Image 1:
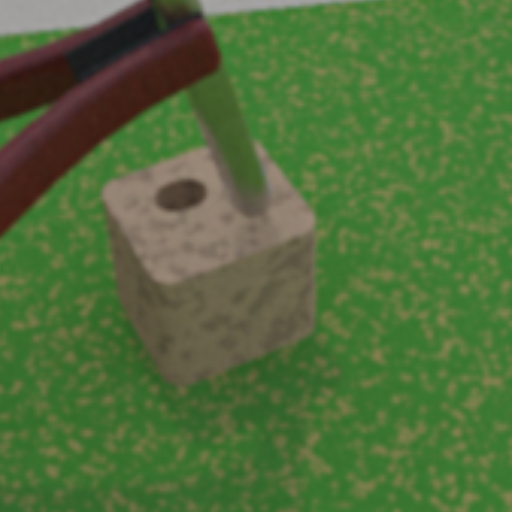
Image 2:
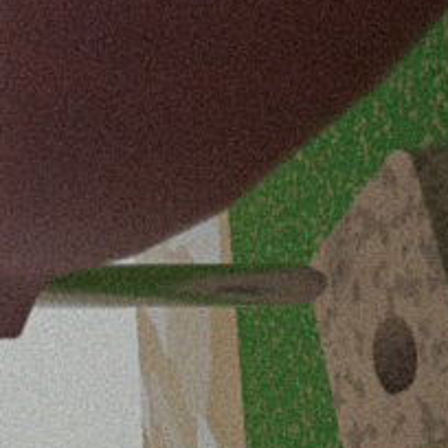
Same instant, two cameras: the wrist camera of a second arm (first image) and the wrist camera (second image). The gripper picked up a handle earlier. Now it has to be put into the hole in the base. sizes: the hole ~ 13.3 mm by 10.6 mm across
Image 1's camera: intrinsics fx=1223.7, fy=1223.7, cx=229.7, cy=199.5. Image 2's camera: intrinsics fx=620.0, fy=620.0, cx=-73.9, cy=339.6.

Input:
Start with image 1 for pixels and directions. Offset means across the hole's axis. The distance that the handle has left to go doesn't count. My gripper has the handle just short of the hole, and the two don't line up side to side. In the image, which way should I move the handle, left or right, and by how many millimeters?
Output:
Left, 17.5 mm
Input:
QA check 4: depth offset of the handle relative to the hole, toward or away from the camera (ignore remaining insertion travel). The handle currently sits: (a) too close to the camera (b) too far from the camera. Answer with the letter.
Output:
a
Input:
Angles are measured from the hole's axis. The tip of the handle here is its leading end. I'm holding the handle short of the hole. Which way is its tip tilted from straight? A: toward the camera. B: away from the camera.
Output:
B
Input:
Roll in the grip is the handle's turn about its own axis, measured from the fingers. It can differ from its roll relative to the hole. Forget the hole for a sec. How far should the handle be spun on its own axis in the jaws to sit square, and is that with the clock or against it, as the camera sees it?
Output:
17 degrees against the clock
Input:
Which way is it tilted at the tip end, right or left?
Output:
right
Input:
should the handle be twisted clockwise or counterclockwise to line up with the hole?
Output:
counterclockwise
